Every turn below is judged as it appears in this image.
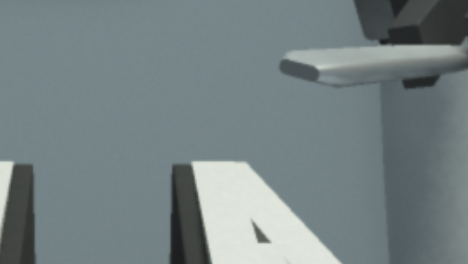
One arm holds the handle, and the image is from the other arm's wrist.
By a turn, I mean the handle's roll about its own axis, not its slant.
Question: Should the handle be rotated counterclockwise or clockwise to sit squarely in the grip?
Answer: Counterclockwise
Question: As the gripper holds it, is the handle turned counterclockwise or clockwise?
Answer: Clockwise
